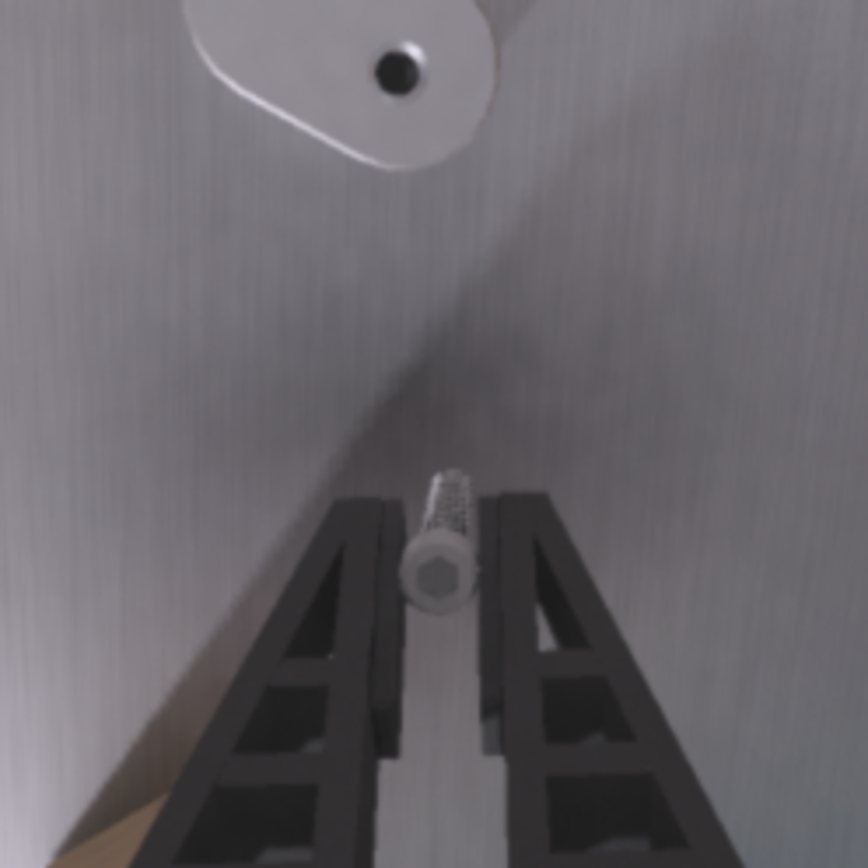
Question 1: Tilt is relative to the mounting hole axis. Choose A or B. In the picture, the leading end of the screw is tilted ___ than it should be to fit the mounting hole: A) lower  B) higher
A
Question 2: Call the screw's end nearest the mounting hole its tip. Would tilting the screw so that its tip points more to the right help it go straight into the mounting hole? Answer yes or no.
no
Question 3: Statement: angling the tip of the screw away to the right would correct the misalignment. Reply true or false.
false
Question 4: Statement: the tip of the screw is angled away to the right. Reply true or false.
true
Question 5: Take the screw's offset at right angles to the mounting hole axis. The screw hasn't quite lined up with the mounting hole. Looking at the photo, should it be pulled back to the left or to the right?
It should be pulled back to the left.
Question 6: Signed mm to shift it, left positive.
4.1 mm
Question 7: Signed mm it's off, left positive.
-4.1 mm
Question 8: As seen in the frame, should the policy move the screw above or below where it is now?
Above
